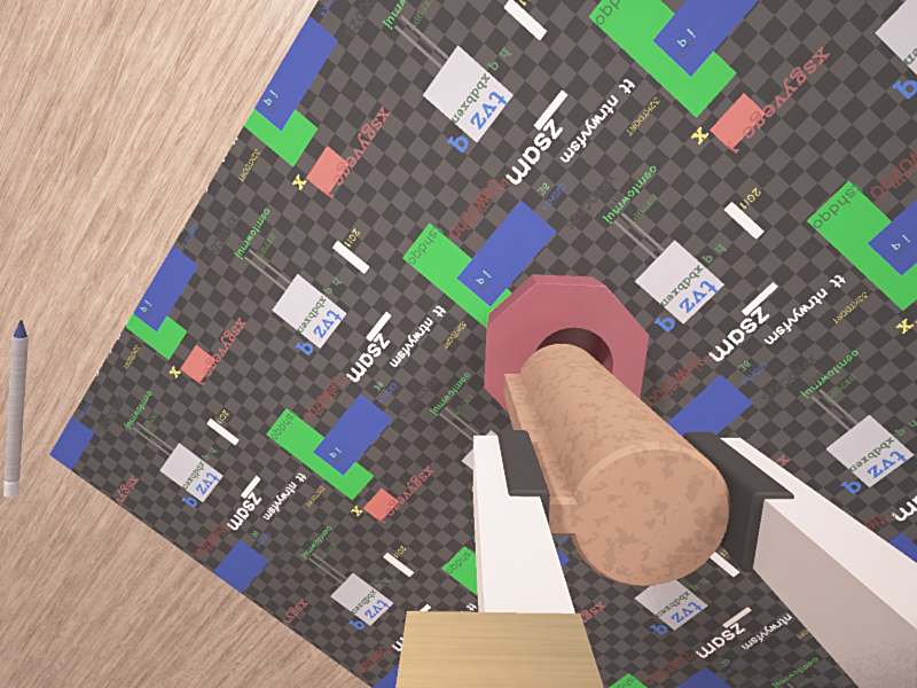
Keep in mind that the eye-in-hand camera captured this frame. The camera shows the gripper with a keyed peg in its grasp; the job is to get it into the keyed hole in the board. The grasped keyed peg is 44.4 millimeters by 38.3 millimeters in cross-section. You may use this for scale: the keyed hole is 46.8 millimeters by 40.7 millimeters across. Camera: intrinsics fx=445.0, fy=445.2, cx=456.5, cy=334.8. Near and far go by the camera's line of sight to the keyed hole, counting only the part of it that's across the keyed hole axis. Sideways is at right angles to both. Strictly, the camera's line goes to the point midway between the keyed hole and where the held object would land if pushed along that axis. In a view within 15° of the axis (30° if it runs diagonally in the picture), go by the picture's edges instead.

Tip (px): (559, 383)
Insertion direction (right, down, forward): [0.10, -0.26, 0.96]
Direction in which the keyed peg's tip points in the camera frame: [0.01, -0.21, 0.98]
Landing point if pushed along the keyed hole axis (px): (553, 365)
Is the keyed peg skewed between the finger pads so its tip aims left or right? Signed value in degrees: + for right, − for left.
0
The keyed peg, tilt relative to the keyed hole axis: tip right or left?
Left
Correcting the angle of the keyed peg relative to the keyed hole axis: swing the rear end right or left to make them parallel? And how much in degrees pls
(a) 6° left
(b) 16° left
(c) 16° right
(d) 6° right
a
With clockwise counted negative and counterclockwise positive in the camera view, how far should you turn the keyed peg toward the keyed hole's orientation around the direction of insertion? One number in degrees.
+21°
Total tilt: 6°
